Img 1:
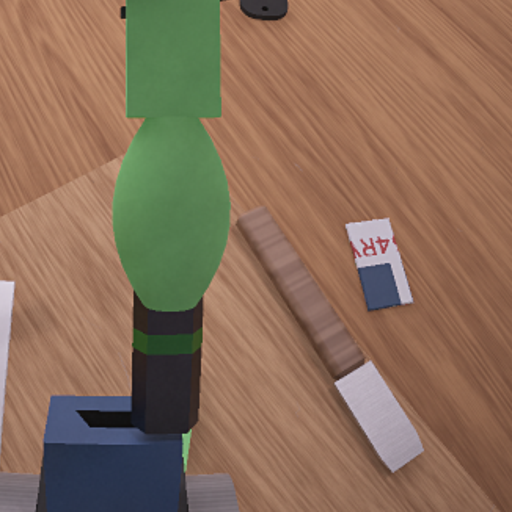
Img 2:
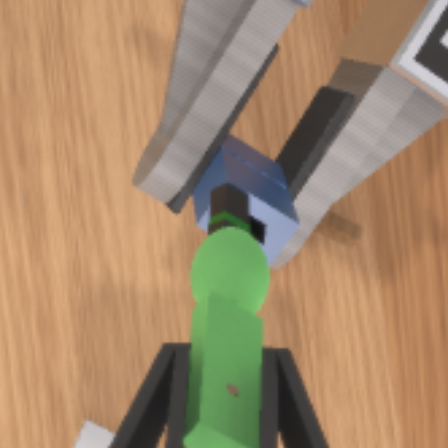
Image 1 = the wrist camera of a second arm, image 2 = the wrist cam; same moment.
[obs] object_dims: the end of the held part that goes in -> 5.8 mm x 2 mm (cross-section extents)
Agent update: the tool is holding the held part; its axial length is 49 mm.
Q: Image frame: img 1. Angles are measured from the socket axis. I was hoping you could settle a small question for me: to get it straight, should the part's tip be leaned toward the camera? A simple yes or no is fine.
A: No
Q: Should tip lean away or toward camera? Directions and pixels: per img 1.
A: away
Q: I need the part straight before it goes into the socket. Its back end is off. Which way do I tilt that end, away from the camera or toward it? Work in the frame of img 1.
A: Toward the camera.
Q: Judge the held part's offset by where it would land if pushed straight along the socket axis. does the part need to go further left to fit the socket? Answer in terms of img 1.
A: yes
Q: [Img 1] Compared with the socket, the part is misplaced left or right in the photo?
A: Right
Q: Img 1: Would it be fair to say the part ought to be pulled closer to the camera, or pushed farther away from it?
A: pushed
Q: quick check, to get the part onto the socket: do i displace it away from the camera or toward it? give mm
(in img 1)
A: away from the camera, 2.7 mm
